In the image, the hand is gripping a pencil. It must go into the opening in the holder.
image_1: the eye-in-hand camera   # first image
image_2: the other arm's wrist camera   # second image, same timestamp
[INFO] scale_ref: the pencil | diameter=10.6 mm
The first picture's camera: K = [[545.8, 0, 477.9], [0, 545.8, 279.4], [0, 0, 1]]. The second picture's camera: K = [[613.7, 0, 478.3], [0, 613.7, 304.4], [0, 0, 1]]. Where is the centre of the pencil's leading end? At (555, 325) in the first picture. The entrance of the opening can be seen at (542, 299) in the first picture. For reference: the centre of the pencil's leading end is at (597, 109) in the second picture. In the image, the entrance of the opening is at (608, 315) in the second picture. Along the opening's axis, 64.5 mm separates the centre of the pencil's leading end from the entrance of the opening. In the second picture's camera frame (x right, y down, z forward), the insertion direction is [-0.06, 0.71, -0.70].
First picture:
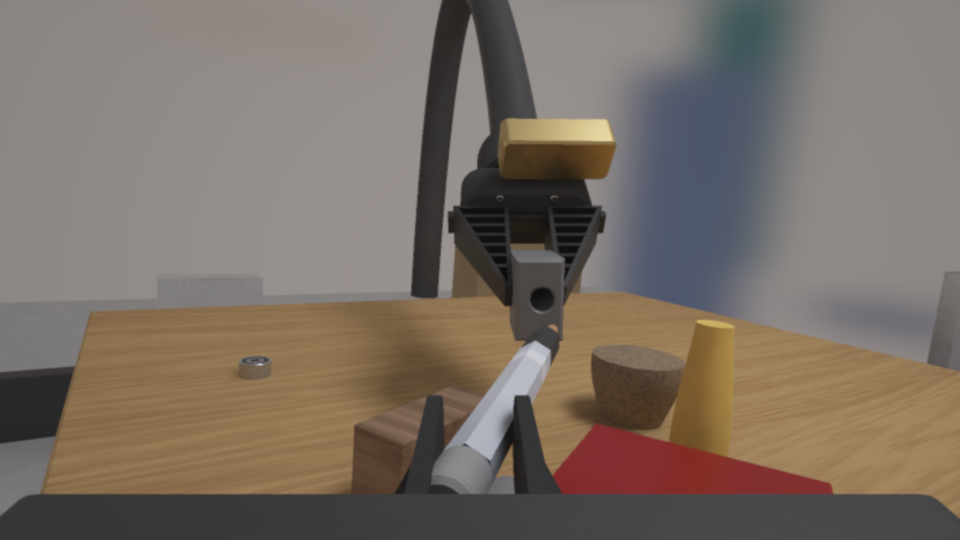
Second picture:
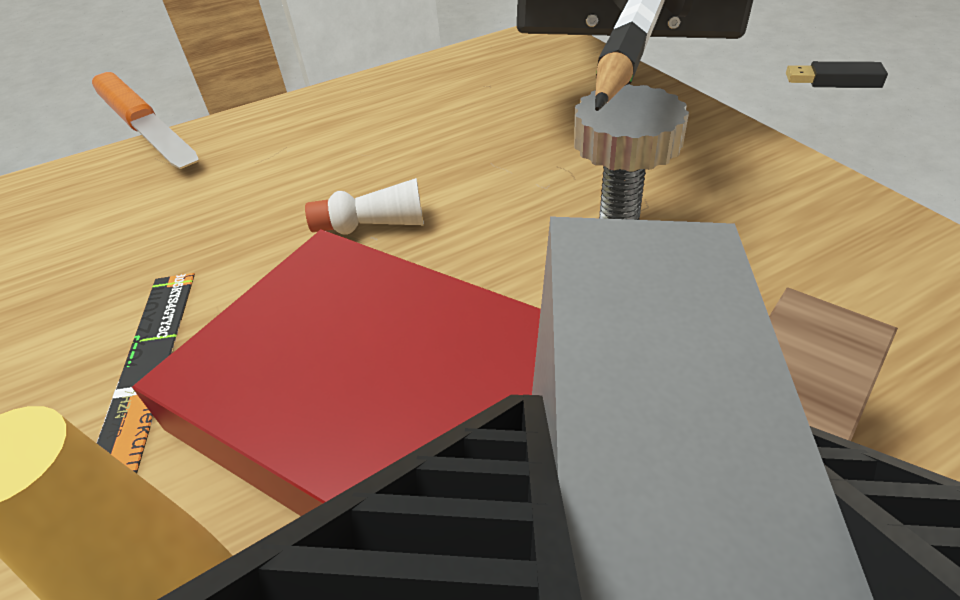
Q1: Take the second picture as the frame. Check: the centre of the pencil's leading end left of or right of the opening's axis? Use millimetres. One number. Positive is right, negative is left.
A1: 2.9

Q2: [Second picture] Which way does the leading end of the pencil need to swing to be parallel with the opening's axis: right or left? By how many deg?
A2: right, 15°

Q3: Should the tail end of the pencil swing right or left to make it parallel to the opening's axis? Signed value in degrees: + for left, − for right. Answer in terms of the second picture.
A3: 15

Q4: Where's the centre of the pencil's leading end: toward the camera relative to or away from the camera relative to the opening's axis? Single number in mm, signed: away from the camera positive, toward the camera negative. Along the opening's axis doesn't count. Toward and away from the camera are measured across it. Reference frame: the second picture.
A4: -0.5

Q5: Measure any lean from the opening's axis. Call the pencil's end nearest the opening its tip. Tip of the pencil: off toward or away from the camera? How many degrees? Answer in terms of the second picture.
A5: Toward, 5°
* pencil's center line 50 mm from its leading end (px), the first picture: (530, 364)
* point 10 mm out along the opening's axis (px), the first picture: (544, 303)
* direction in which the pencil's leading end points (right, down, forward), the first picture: [0.27, -0.15, 0.95]
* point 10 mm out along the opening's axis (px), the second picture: (603, 272)
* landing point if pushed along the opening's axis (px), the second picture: (626, 311)
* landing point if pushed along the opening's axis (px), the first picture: (536, 297)
